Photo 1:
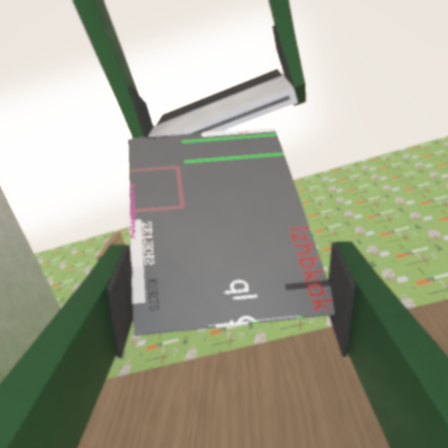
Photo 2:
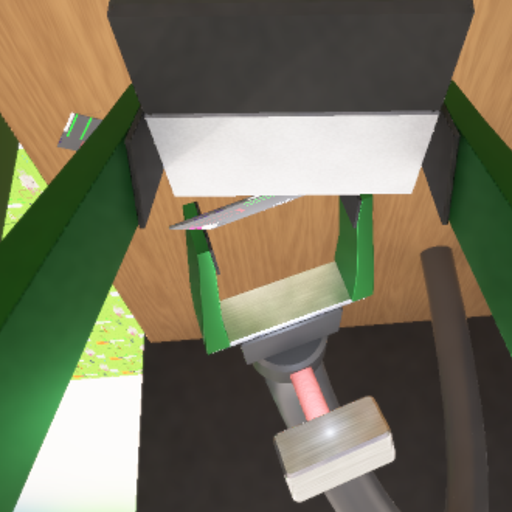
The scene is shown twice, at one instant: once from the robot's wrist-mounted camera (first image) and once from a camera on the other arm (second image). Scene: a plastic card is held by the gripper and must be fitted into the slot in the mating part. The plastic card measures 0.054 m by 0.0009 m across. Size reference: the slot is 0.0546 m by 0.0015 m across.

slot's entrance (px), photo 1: [218, 124]
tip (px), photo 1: [202, 133]
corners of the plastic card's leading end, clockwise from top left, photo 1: [131, 137], [271, 127], [271, 129], [131, 140]
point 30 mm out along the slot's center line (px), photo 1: [216, 143]
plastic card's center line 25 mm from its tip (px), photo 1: [210, 176]
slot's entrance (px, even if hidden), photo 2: [293, 184]
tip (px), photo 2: [269, 191]
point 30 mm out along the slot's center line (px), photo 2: [293, 232]
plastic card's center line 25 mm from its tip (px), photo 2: [272, 196]
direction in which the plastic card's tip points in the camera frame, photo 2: [0.00, -0.10, -1.00]
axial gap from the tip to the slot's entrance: 3.9 mm
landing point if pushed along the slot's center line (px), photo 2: [268, 184]
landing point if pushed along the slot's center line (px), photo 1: [202, 131]

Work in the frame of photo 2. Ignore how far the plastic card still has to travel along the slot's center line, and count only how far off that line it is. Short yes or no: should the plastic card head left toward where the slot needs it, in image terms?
No

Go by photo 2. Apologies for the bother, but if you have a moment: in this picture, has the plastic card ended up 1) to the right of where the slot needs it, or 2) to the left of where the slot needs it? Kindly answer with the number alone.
2

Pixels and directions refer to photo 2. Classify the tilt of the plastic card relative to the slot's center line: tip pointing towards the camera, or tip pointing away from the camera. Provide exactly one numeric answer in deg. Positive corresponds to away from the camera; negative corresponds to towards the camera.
-23

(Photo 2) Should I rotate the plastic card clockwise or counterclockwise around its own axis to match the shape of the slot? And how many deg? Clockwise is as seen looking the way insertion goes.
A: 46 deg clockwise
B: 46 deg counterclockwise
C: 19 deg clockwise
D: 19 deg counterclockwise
D

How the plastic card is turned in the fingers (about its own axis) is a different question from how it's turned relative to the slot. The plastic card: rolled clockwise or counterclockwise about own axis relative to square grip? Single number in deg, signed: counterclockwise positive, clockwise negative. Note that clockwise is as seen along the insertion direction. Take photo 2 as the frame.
-2
